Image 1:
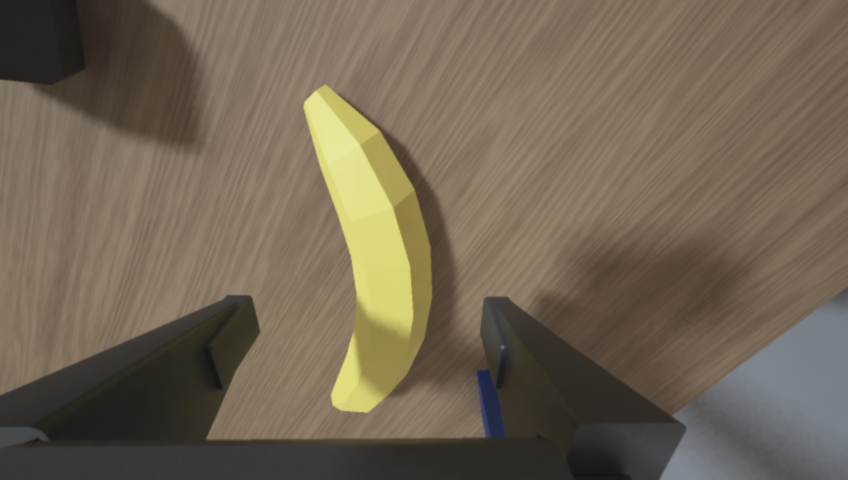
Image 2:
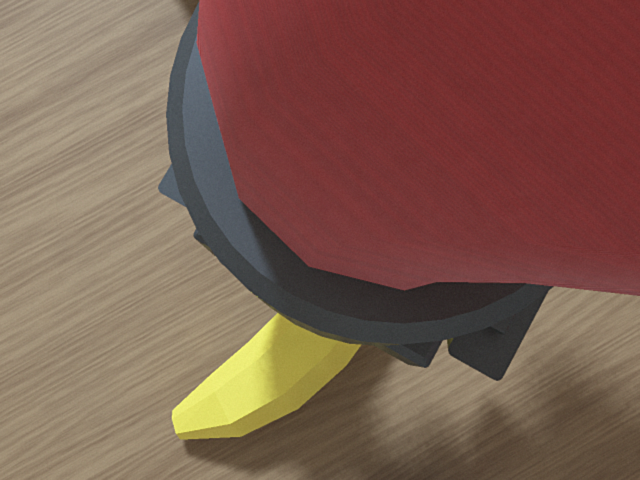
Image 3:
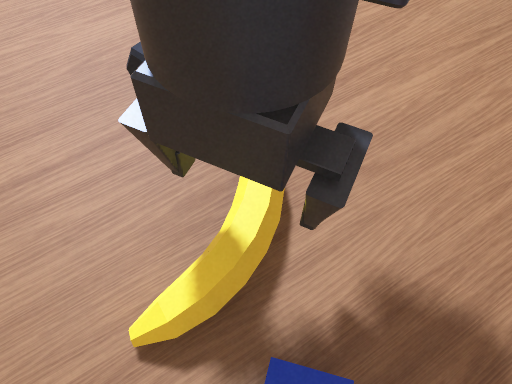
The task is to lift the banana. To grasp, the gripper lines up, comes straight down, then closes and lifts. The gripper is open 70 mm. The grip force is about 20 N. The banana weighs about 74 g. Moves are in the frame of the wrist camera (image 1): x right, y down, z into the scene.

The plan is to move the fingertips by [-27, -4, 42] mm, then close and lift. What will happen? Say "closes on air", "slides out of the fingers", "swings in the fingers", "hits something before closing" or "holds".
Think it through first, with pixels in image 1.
Open fingertips: [243, 283] and [403, 284]
Their height above the table: 5 mm
Way in: a finger hits the banana at [402, 314].
Answer: hits something before closing

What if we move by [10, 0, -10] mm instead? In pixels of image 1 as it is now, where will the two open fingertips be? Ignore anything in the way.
[276, 322] and [522, 323]

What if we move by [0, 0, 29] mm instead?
[294, 297] and [468, 298]

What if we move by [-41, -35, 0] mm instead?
[124, 200] and [350, 203]

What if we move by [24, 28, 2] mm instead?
[335, 401] and [553, 400]

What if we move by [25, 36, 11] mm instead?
[347, 411] and [547, 410]

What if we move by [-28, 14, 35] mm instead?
[232, 328] and [400, 328]

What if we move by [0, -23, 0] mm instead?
[257, 239] and [481, 241]
